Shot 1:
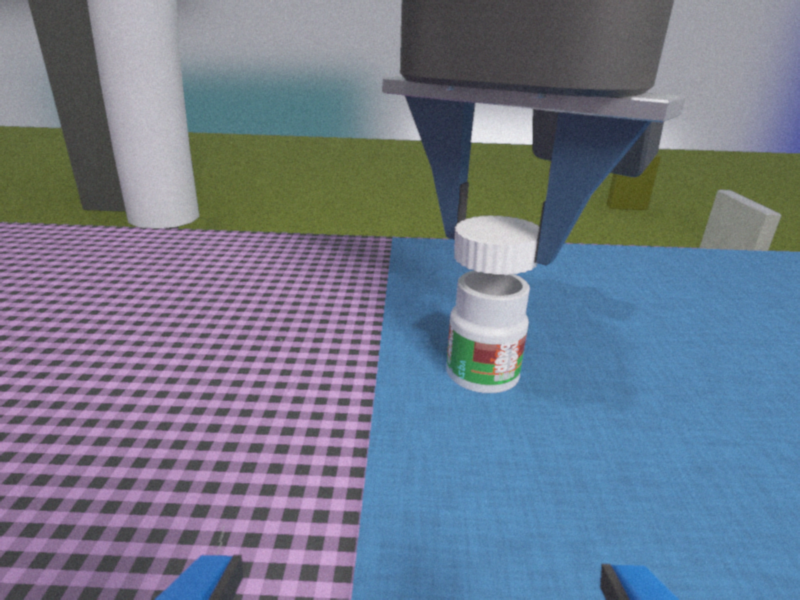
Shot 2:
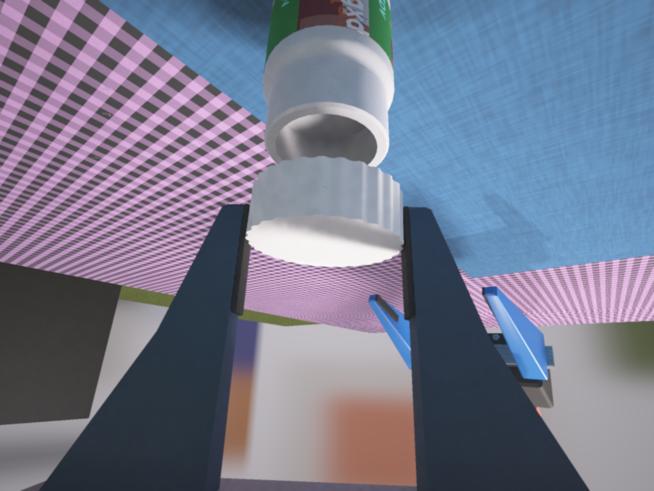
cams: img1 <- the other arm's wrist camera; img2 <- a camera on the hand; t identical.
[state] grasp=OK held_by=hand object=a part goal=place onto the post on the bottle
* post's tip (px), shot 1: (493, 282)
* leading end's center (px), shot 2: (327, 198)

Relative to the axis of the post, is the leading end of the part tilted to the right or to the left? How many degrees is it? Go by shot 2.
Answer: right, 1°
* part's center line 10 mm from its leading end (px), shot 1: (498, 234)
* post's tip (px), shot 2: (326, 150)

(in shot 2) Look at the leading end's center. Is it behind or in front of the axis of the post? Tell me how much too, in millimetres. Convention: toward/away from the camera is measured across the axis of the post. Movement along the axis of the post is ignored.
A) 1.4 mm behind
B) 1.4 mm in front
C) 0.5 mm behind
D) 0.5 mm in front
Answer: A
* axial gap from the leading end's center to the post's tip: 12.7 mm
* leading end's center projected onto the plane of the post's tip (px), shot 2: (328, 153)

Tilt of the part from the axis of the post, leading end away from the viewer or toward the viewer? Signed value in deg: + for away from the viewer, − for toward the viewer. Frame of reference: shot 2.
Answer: -2

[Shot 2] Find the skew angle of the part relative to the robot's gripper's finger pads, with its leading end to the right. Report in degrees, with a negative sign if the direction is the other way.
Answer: 1
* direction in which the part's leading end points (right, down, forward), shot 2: [0.06, -0.95, 0.32]
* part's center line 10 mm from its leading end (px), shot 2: (324, 237)
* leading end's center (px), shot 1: (496, 256)
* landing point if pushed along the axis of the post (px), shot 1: (493, 284)

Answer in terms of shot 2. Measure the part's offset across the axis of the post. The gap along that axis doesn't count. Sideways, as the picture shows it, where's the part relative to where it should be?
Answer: Too far right
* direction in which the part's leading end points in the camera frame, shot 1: [0.01, 0.89, 0.46]
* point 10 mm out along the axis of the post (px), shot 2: (325, 185)
